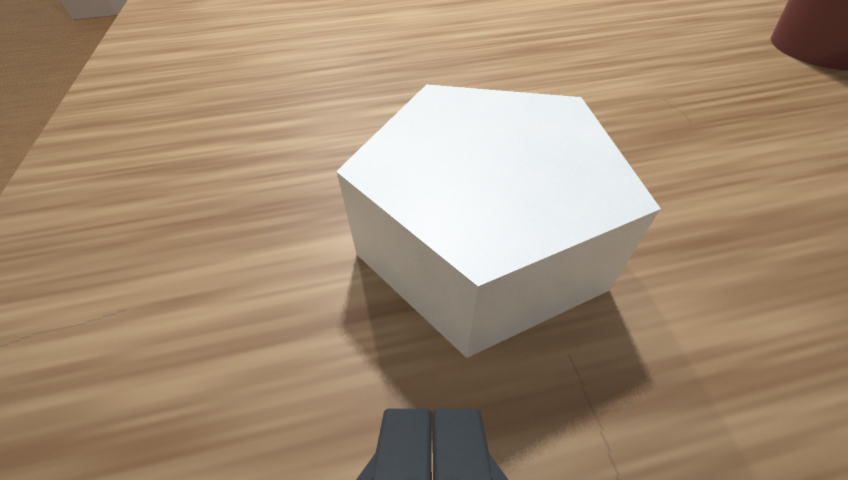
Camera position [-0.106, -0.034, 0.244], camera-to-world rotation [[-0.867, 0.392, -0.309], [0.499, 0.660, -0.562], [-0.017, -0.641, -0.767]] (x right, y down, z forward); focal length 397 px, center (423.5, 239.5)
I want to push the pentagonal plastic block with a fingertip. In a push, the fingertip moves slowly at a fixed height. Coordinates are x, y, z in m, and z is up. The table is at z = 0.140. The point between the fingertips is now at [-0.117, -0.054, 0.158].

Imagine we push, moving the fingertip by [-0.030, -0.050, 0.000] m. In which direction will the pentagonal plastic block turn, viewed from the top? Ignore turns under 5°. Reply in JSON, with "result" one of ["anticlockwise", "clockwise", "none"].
{"result": "clockwise"}

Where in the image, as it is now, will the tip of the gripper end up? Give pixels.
[433, 214]

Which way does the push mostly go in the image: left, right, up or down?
up

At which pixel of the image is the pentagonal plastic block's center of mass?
[487, 203]

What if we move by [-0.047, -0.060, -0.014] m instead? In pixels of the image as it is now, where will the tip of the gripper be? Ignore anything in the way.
[459, 206]

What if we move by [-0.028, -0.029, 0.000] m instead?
[465, 268]

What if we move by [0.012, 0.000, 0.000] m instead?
[379, 457]

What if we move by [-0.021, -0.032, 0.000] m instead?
[440, 271]
